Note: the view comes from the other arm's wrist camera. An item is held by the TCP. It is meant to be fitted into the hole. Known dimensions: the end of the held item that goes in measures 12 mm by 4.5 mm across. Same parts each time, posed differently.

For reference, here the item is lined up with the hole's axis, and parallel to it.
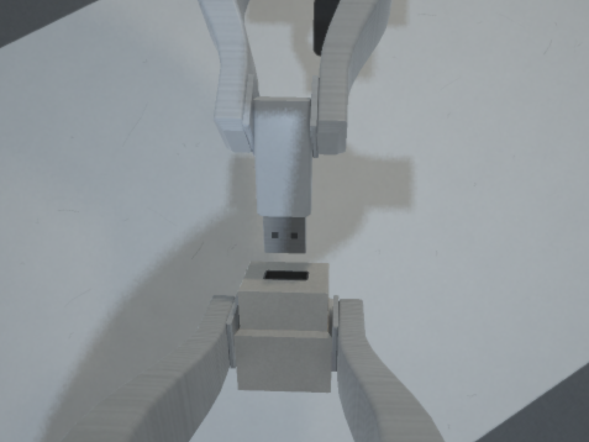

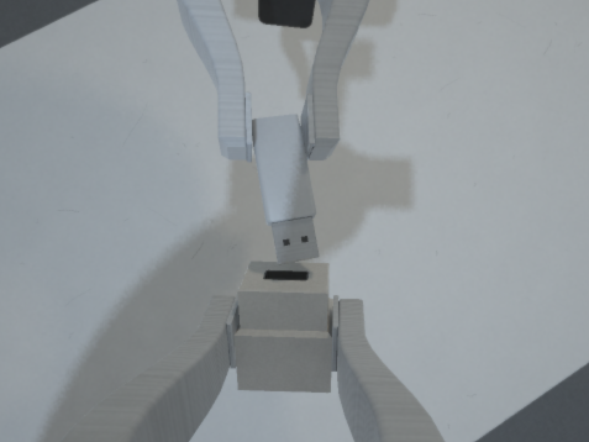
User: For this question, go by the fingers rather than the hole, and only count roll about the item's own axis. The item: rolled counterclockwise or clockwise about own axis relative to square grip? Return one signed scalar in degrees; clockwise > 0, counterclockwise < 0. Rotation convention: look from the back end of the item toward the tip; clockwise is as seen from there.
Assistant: 3
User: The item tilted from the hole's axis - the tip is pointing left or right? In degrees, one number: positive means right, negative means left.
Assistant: 9
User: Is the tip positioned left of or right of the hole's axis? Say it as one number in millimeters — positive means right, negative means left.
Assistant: 3.6
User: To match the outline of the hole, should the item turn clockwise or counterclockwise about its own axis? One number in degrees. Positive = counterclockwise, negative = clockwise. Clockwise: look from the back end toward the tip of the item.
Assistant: -12

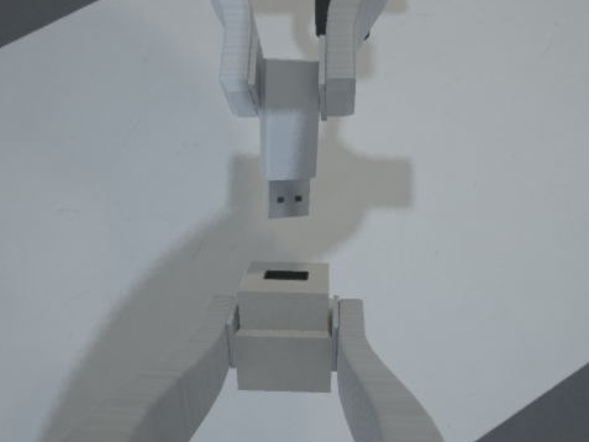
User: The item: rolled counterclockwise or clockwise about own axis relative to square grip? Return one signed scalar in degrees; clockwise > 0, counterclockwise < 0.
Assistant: -22
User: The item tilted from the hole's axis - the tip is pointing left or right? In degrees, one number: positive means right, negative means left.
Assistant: -2
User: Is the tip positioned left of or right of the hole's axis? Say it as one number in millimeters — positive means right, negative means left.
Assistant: 0.5
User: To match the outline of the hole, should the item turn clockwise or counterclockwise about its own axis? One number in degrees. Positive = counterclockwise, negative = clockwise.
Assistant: -22

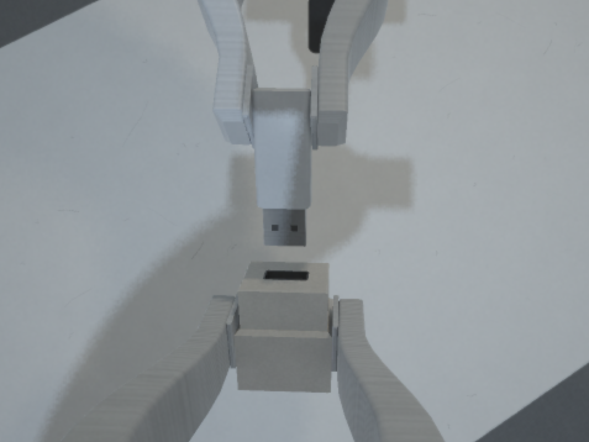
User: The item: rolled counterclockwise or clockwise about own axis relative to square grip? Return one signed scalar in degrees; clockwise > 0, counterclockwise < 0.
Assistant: 1
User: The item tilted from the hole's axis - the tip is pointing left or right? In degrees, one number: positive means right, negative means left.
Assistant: 0
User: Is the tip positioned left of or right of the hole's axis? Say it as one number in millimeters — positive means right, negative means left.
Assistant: 0.0
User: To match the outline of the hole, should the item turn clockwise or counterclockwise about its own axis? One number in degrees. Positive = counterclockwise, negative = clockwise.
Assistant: 0
